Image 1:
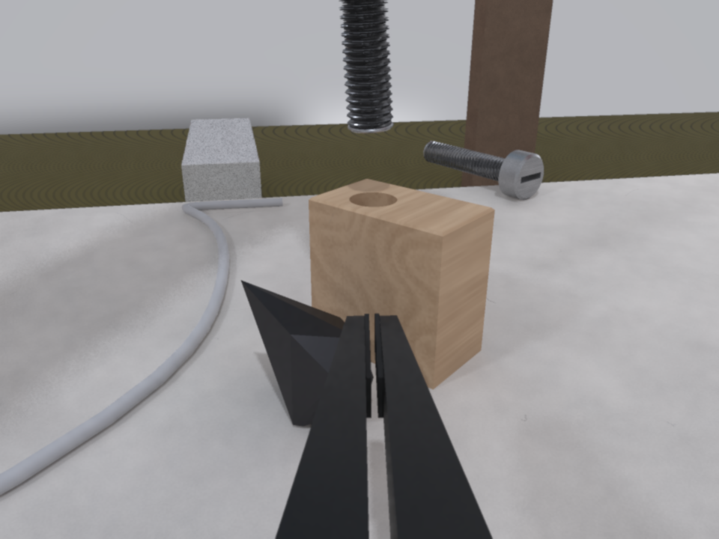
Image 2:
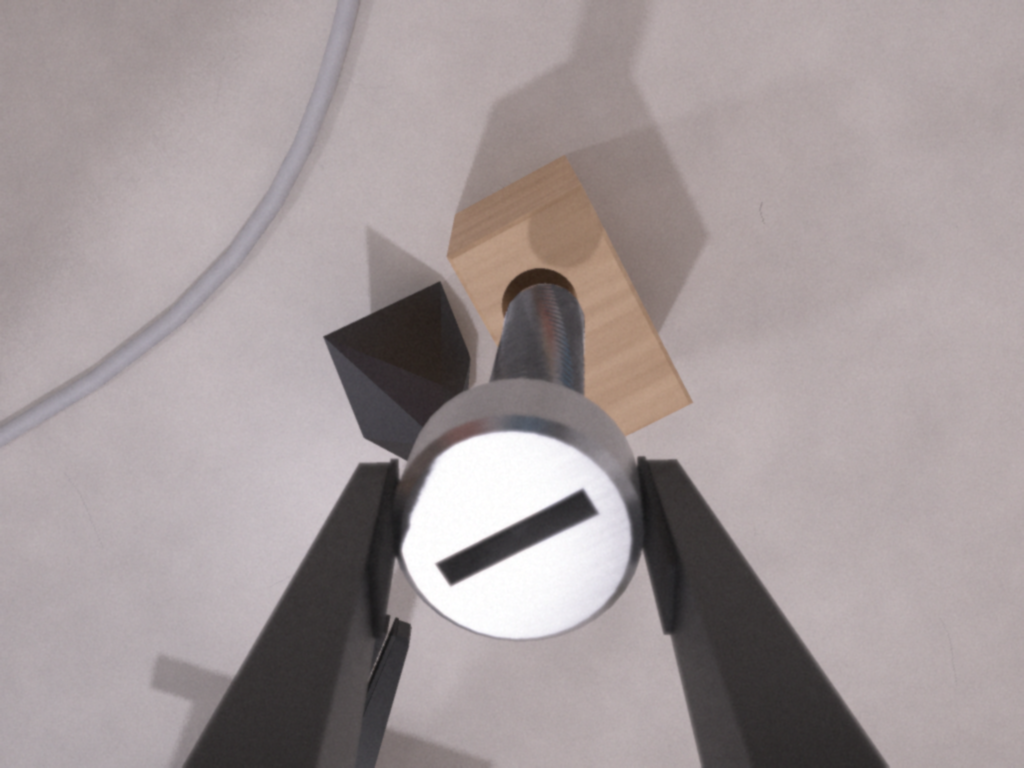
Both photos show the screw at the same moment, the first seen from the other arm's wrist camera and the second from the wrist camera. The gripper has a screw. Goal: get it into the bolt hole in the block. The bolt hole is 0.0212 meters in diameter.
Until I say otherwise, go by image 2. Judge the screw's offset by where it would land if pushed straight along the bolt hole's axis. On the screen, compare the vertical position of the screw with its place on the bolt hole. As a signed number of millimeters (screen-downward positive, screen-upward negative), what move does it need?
+3.9 mm

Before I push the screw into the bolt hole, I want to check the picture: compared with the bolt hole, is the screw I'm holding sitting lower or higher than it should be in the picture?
higher

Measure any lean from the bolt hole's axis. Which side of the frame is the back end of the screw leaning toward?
Left

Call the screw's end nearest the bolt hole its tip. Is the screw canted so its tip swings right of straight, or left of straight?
Right

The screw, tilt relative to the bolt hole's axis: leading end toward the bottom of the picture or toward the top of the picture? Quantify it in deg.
up, 1.5°

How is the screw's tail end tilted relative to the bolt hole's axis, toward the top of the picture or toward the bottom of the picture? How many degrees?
down, 1.5°
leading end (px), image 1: x=370, y=127
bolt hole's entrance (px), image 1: x=373, y=199
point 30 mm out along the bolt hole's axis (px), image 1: x=374, y=131
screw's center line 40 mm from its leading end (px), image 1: x=364, y=27
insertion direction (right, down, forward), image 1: [-0.01, 0.91, 0.41]
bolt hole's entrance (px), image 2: x=539, y=305
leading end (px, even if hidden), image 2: x=545, y=320
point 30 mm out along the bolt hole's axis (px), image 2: x=545, y=335
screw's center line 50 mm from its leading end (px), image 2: x=535, y=391
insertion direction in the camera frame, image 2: [-0.02, -0.32, 0.95]
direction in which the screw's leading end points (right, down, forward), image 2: [0.07, -0.34, 0.94]
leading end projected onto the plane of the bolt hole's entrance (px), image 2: x=540, y=291
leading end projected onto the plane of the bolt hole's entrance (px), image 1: x=369, y=196
